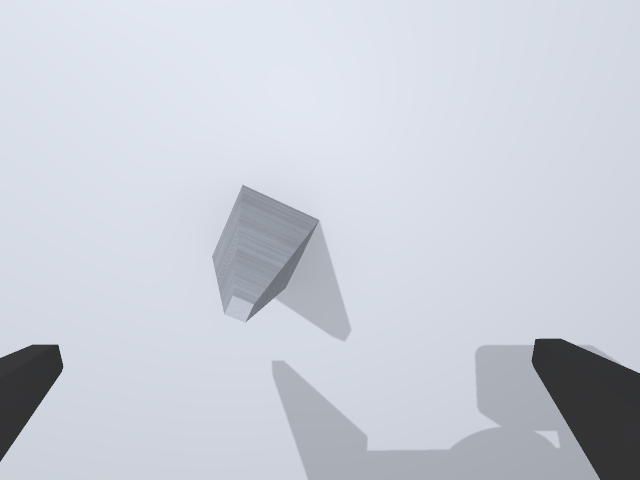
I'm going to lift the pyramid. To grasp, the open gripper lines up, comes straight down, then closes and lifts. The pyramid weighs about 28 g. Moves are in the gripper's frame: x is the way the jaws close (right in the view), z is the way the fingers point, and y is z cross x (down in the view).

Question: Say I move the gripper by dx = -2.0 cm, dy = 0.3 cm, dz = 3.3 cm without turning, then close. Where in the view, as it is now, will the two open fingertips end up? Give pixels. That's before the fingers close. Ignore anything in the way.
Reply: (59, 304) and (416, 300)

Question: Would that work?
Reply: Yes.
